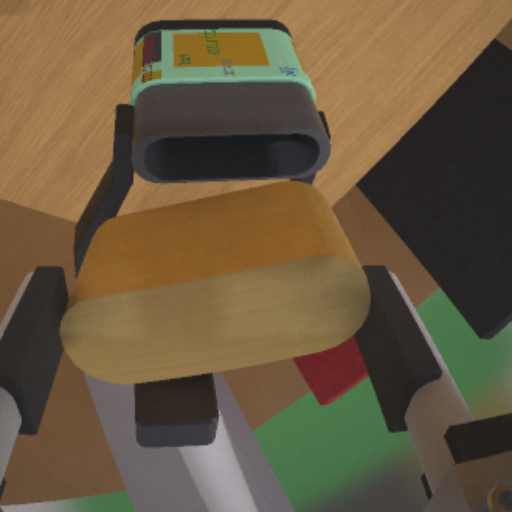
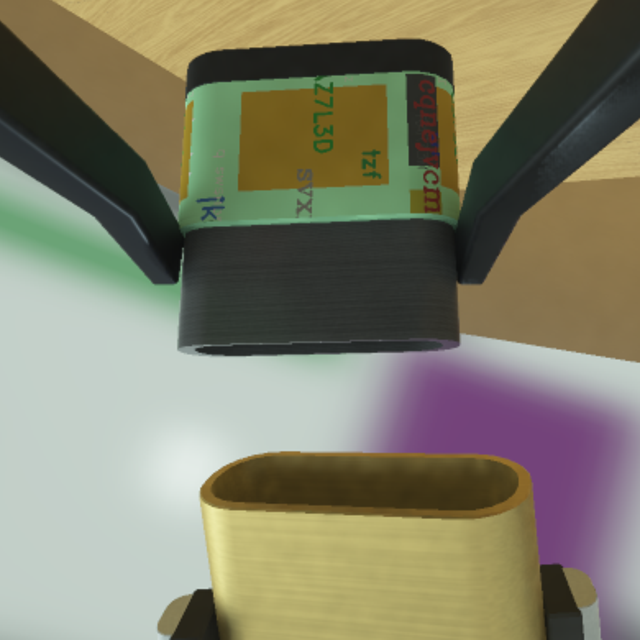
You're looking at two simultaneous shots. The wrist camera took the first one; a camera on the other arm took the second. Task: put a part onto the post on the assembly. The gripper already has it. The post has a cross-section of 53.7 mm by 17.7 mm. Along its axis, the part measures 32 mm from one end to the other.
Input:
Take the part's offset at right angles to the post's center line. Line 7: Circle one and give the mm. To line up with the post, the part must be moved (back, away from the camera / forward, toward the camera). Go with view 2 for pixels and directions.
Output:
Back, away from the camera, 5.4 mm

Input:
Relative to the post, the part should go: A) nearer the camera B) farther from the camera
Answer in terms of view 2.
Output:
B

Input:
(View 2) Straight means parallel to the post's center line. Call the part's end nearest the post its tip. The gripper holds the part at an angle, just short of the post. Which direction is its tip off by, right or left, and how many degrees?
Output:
Left, 7 degrees

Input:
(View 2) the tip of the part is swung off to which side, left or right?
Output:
left

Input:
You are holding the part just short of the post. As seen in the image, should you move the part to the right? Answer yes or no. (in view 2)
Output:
No

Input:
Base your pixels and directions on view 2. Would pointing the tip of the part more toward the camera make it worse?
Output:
Yes
